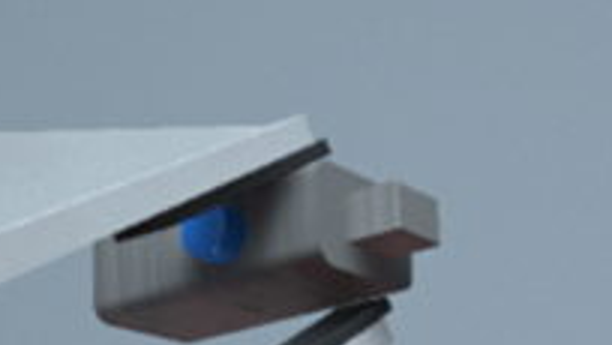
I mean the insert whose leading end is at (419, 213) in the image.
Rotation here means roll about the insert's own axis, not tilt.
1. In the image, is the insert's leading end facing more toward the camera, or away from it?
toward

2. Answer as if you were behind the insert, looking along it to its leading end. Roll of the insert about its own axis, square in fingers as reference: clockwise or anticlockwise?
anticlockwise

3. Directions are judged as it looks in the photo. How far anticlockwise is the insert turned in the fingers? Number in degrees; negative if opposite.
-32
